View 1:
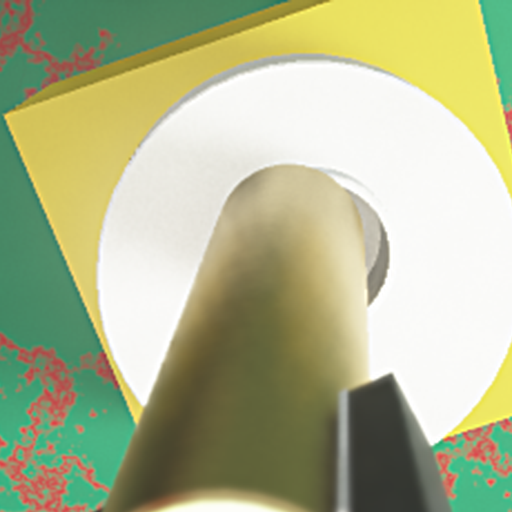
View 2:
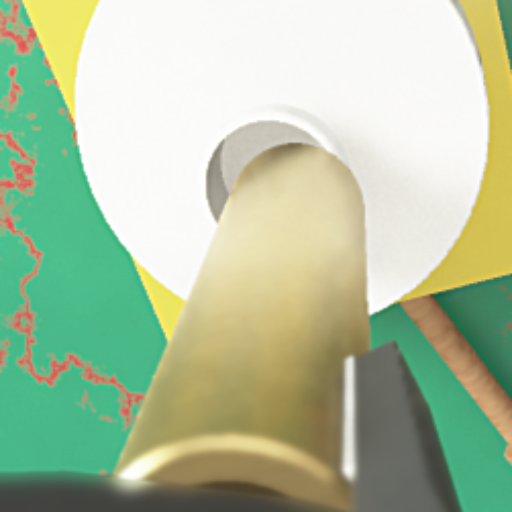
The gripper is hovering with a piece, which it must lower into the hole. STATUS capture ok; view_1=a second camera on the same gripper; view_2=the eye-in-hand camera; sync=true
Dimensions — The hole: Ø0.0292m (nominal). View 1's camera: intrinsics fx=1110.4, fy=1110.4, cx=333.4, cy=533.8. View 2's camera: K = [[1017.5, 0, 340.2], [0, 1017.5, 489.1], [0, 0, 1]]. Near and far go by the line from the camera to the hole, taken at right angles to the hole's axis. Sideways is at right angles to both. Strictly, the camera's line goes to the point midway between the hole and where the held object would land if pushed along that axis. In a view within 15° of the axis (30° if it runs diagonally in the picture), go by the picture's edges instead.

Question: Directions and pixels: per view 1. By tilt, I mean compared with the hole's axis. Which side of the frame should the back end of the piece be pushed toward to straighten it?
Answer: Right

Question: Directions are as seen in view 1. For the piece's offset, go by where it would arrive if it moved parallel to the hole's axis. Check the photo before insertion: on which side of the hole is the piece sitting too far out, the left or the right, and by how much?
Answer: The left, 5.4 mm

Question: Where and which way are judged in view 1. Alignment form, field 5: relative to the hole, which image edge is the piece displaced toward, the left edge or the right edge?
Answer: Left edge

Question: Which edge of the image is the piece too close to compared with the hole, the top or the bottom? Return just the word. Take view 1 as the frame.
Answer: top

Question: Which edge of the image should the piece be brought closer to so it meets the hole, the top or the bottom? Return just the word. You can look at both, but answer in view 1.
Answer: bottom

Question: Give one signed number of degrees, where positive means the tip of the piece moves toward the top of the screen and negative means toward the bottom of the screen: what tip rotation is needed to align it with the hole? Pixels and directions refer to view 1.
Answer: -3

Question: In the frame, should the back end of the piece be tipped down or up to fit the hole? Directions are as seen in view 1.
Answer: up
